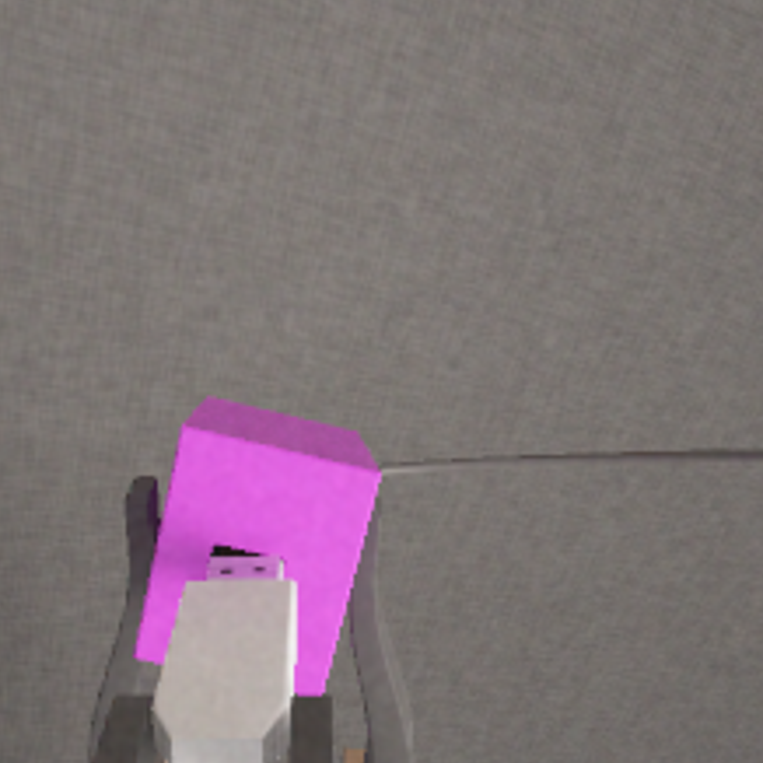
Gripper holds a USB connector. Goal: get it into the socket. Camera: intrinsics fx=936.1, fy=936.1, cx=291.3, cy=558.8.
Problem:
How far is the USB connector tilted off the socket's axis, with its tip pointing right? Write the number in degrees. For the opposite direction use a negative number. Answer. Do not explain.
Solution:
0

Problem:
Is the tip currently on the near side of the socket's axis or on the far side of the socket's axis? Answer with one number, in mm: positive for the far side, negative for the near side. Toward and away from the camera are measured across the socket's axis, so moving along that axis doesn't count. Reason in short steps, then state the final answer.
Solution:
Tip at [246, 567], socket at [246, 565]
Gap along the axis ≈ 0.7 mm
Pushed straight in, it lands at [246, 566]
Its miss has a component of 0.7 px to the far side
Scale that way ≈ 5.61 px/mm
Offset = 0.7 / 5.61 = 0.1 mm
=> 0.1

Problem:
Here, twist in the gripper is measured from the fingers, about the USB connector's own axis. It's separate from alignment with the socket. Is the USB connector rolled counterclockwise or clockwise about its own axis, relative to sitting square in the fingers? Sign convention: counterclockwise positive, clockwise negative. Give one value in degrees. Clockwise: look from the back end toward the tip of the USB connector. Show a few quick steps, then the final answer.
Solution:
Across its tip, its midline runs from [211, 568] to [281, 566]
Square in the fingers, that would run from [211, 567] to [281, 567]
So it's rolled about 1° counterclockwise
=> 1

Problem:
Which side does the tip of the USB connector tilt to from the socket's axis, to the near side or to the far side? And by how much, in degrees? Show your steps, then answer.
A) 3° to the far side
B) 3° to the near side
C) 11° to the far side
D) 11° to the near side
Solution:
If it were straight, the USB connector would be seen about 16° from end-on
It's seen about 27° from end-on
Its back end leans 27 - 16 = 11° to the far side, so its tip points to the near side
=> D

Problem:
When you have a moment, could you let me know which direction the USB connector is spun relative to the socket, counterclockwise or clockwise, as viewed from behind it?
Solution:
Counterclockwise

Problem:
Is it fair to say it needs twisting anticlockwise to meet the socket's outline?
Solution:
No
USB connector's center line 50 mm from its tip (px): [218, 747]
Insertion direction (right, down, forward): [-0.01, -0.26, 0.97]
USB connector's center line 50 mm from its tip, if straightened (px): [229, 678]
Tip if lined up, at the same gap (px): [246, 566]
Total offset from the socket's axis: 0.1 mm
